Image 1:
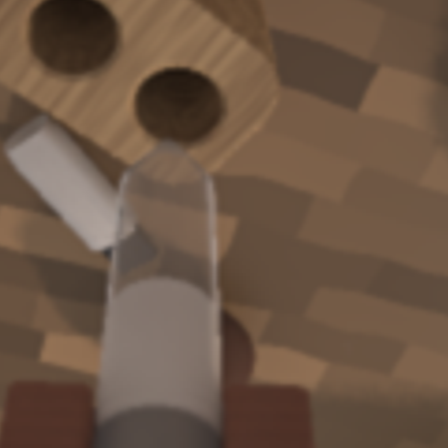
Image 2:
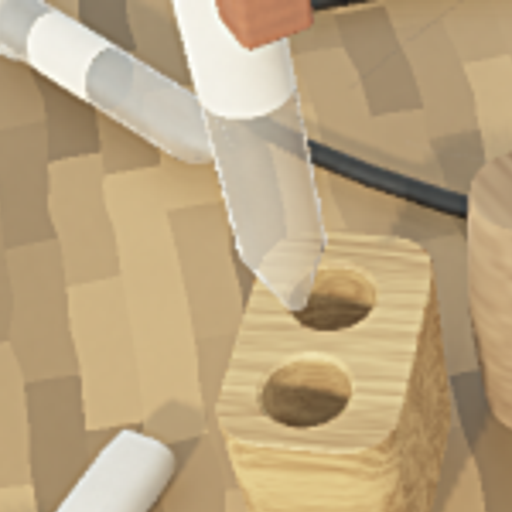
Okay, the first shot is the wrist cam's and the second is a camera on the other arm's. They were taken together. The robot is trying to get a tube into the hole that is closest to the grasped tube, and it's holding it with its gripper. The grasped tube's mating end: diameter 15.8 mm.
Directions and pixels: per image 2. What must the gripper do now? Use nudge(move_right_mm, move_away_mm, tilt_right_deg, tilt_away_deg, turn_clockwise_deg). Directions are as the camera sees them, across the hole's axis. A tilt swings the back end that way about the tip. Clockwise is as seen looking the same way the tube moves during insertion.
nudge(-1.9, -2.3, 0, 0, 0)
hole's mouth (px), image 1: (177, 108)
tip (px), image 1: (167, 149)
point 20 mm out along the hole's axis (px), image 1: (177, 161)
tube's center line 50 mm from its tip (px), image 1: (161, 341)
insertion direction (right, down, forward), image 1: [0.07, -0.68, 0.73]
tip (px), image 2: (295, 303)
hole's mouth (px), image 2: (305, 389)
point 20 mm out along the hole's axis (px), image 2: (287, 313)
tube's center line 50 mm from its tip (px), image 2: (240, 62)
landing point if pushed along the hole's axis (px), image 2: (313, 379)
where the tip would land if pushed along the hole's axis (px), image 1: (169, 97)
